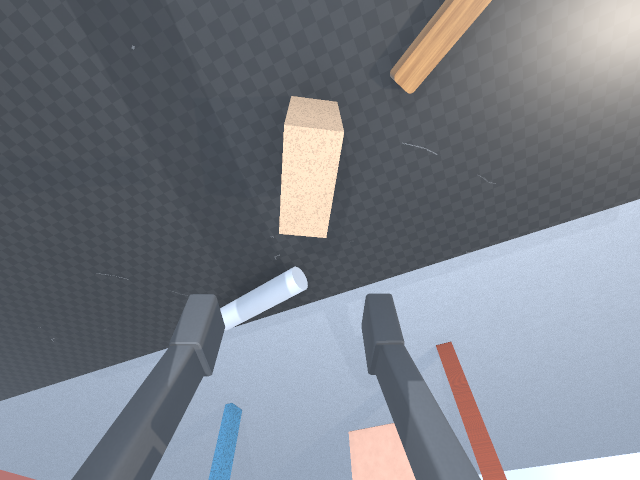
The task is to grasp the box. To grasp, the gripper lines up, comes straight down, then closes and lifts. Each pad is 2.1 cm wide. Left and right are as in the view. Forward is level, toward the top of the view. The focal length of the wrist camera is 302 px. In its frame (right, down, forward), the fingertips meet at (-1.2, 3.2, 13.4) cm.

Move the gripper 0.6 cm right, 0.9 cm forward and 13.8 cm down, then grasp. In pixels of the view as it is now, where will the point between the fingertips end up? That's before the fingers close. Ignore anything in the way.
(309, 163)

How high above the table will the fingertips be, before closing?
3.0 cm

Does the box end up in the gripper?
Yes.

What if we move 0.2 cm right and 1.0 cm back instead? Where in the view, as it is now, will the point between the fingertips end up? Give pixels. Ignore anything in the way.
(299, 324)

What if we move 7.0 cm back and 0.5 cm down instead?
(299, 379)

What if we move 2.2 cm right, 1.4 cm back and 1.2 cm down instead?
(338, 310)

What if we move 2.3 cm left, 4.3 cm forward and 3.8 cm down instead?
(242, 185)
